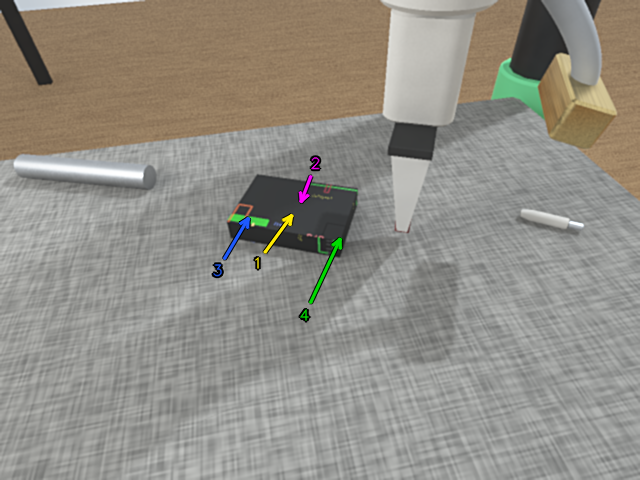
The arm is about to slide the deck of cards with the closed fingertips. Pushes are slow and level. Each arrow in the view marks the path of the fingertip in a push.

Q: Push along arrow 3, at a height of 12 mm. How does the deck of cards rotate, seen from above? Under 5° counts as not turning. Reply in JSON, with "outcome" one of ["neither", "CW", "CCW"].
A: {"outcome": "CW"}
